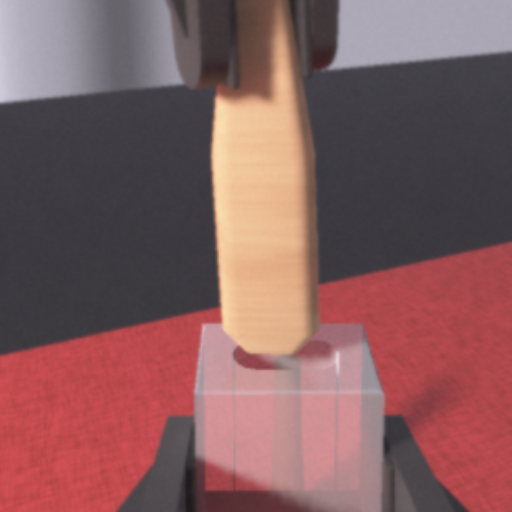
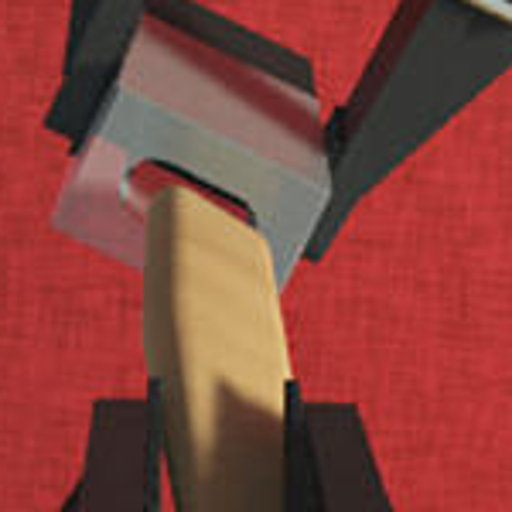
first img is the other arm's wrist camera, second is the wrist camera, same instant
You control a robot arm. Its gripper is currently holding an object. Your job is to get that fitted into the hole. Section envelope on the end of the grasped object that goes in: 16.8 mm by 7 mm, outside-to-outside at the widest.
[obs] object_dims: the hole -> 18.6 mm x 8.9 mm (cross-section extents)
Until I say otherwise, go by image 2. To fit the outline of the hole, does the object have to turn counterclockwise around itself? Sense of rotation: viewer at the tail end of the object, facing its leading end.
yes
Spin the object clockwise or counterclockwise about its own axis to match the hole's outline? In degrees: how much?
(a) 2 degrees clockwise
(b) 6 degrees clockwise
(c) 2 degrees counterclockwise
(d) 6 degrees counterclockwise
d
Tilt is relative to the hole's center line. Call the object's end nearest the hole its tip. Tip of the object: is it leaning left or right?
Left.
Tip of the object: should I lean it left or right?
Right.
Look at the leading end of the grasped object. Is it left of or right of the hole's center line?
right
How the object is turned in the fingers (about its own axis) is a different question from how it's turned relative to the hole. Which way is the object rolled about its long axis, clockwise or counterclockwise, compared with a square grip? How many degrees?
clockwise, 31 degrees
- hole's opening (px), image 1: x=285, y=354
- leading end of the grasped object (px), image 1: x=272, y=346
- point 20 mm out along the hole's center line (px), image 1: x=286, y=246
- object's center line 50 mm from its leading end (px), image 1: x=258, y=67
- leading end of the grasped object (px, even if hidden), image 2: x=207, y=221
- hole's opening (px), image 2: x=189, y=209
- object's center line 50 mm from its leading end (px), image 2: x=222, y=442
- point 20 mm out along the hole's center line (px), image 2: x=181, y=281
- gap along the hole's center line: 1.7 mm
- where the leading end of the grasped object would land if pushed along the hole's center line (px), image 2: x=207, y=216
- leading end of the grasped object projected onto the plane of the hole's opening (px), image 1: x=272, y=355
